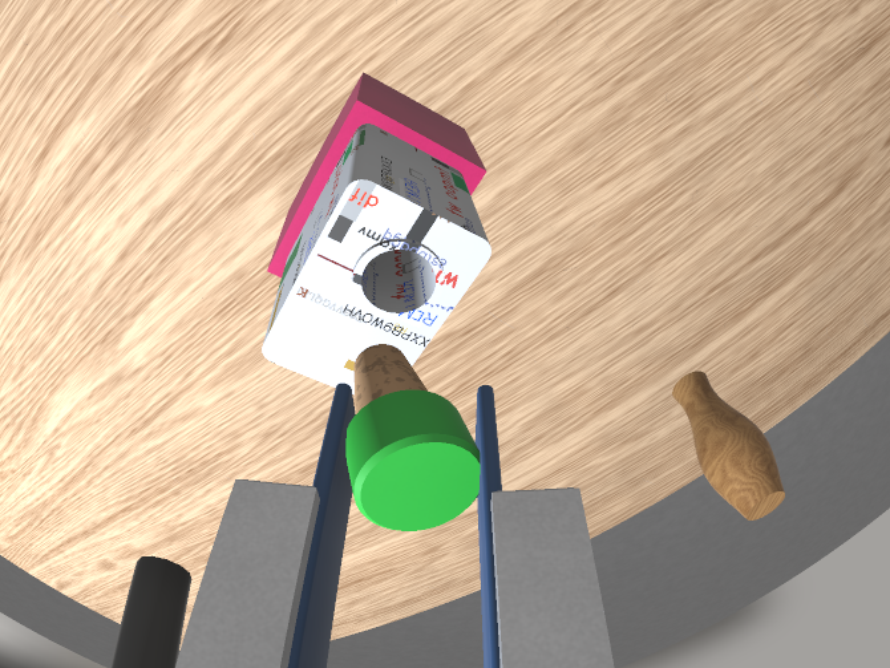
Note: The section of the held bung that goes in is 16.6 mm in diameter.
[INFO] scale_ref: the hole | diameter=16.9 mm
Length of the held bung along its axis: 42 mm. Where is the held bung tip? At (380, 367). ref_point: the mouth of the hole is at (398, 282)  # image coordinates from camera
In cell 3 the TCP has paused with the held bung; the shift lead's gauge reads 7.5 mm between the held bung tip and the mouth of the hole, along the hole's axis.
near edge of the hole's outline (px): (398, 249)
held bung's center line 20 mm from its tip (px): (397, 417)
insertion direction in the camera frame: [-0.12, -0.44, 0.89]
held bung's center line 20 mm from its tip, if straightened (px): (382, 430)
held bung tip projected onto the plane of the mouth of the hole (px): (380, 347)
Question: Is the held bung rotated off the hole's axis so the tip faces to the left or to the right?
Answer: left
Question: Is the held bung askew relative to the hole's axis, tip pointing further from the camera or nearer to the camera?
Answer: further
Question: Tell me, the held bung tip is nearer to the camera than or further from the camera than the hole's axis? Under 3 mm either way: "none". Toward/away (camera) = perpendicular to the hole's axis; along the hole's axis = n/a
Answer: further
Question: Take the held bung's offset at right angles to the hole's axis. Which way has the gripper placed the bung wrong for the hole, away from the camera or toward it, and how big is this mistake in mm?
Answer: Away from the camera, 18.6 mm.
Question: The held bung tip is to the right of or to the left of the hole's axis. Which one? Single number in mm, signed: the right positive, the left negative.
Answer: -4.9
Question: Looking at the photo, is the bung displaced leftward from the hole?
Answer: Yes
